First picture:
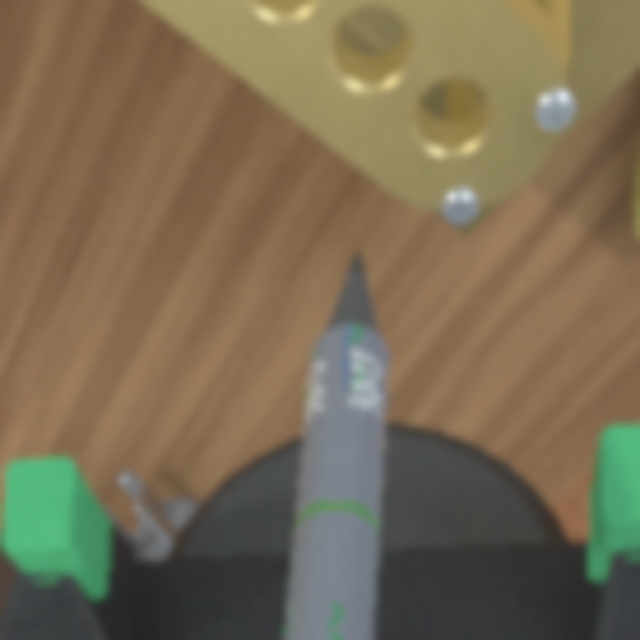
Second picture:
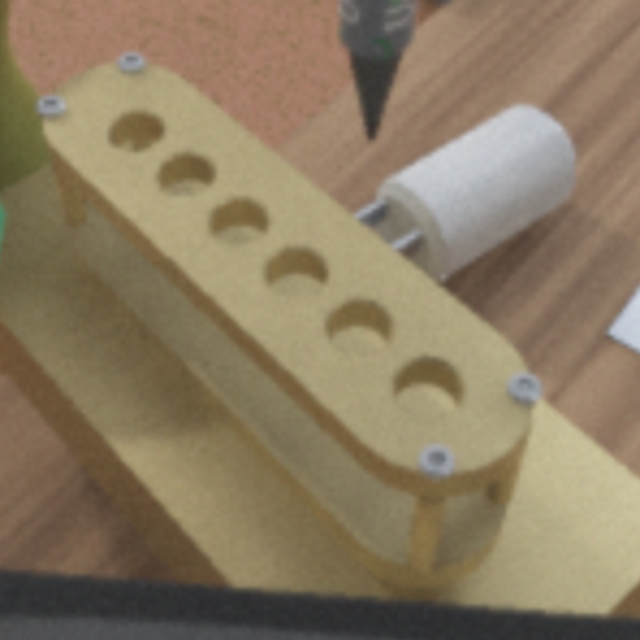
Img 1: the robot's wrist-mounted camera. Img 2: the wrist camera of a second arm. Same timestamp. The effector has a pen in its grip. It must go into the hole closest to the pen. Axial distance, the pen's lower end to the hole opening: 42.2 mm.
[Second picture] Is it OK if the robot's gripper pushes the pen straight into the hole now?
Yes. It's lined up and straight, so push it straight in.
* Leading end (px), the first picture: (357, 255)
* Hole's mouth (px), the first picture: (370, 49)
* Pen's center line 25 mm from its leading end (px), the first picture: (347, 399)
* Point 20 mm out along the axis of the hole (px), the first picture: (363, 142)
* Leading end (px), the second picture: (371, 139)
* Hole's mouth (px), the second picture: (359, 326)
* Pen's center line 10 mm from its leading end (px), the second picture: (373, 83)
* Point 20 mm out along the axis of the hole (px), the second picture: (363, 246)
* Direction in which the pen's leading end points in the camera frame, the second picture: [0.04, 0.66, 0.75]
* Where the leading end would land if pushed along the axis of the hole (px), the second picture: (360, 326)
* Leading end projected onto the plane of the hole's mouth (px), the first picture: (372, 50)

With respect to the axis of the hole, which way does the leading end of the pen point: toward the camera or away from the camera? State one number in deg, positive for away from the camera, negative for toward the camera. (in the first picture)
0

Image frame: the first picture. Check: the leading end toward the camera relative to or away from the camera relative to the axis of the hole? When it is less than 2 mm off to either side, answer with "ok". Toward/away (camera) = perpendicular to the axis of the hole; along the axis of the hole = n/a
ok
